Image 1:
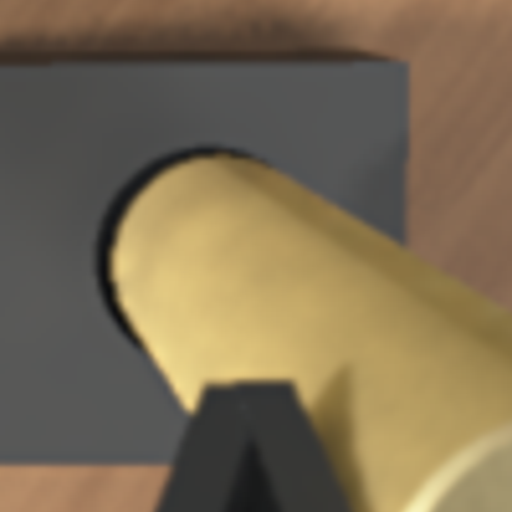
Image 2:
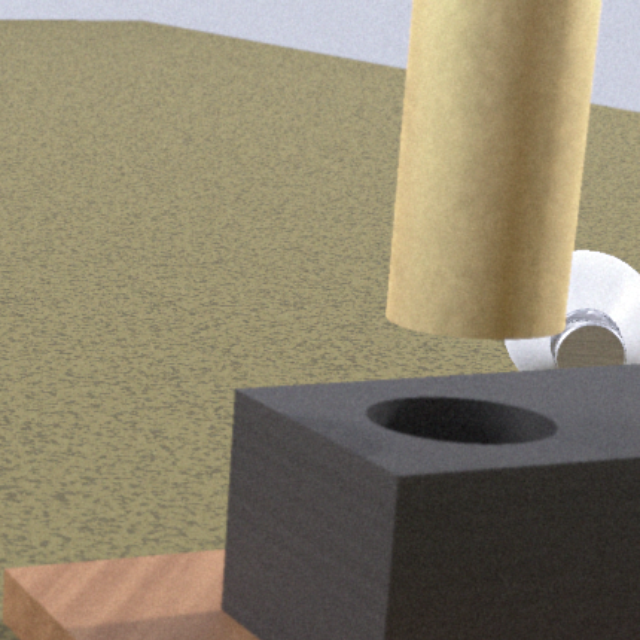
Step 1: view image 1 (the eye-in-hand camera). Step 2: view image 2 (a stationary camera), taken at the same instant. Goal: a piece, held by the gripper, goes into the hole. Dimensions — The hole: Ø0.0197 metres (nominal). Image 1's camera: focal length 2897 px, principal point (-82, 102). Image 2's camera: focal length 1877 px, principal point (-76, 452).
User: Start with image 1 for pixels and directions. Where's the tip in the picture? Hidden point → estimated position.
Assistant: (222, 264)
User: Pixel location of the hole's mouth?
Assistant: (207, 259)
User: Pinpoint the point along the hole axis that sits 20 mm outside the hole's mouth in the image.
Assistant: (235, 287)
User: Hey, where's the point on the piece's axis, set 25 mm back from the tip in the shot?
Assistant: (262, 302)
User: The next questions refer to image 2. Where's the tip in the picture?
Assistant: (474, 321)
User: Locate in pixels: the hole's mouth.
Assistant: (460, 419)
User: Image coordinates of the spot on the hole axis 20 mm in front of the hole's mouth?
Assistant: (478, 231)
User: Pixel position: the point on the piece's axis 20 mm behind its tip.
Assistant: (493, 126)
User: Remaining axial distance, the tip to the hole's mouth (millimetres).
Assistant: 10.8 mm
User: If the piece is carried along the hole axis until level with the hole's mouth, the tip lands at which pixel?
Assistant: (464, 421)
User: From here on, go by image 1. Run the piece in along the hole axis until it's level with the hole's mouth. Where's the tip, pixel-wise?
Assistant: (207, 249)
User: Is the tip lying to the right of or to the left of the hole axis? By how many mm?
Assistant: 0.0 mm
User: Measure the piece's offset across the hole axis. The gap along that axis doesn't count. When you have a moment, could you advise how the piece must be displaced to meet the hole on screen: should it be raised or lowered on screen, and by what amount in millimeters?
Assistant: Lowered, 0.8 mm
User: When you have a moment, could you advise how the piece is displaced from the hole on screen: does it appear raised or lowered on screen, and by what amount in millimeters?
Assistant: Raised, 0.8 mm
